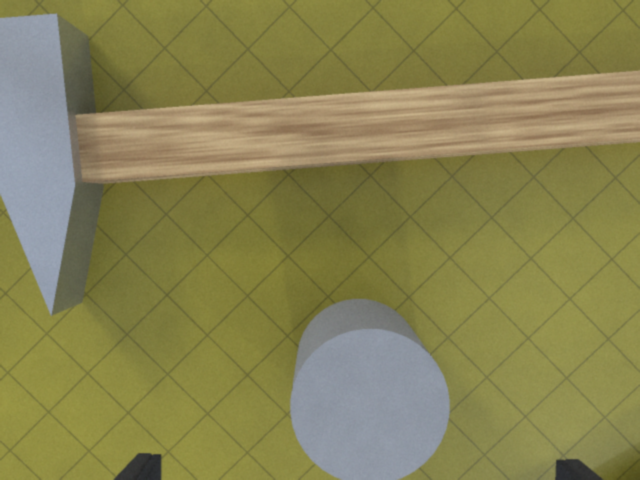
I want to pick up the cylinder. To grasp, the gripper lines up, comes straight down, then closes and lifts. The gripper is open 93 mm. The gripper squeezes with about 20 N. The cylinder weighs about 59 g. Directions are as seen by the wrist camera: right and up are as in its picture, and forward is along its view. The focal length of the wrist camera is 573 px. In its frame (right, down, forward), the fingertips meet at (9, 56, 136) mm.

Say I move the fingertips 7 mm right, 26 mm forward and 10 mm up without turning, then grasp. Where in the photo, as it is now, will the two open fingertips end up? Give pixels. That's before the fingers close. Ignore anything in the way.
(213, 401) and (542, 406)

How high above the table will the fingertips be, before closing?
37 mm

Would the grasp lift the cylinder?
Yes.
